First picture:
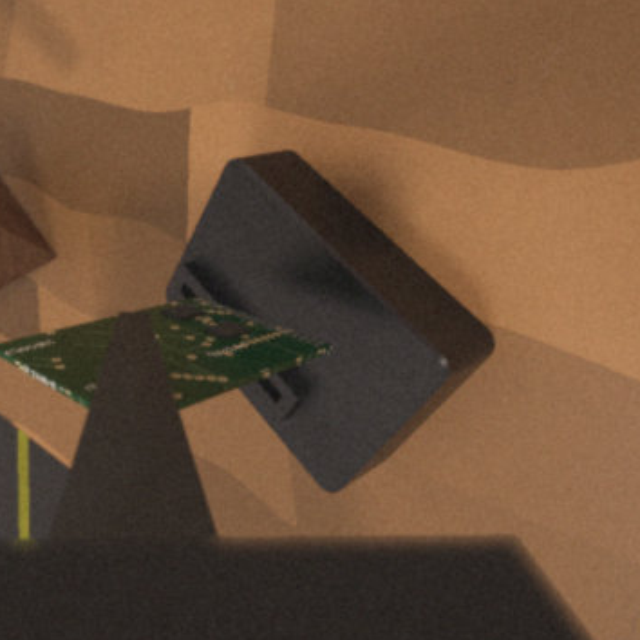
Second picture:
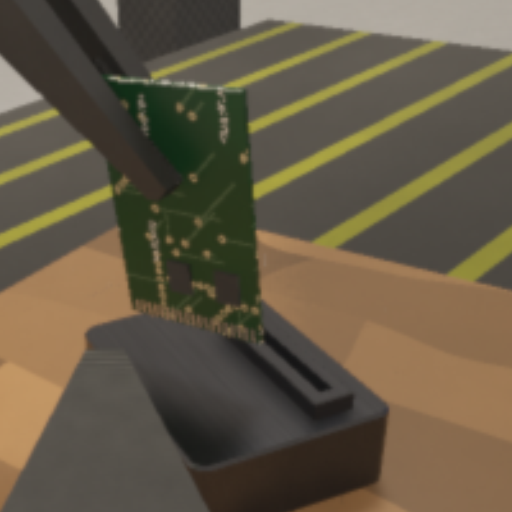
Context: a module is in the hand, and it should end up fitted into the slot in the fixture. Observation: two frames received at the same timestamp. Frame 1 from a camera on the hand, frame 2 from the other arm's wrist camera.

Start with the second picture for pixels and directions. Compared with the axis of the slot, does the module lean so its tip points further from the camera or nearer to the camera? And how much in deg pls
further, 3 degrees
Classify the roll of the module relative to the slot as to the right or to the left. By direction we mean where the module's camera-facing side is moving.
right
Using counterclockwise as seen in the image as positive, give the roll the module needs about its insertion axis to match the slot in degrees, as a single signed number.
-29
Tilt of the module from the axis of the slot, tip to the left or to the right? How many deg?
right, 5 degrees
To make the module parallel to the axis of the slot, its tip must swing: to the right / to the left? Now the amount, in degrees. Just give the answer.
left, 5 degrees
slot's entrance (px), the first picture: (228, 340)
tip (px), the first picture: (260, 321)
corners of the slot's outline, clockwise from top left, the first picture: (184, 281), (282, 395), (276, 404), (179, 291)
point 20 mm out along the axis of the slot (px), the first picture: (173, 361)
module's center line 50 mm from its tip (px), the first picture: (98, 369)
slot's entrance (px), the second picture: (282, 351)
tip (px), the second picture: (195, 325)
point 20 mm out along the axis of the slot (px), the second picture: (285, 281)
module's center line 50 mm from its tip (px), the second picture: (171, 133)
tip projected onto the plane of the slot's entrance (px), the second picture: (195, 355)
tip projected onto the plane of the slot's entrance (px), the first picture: (283, 312)
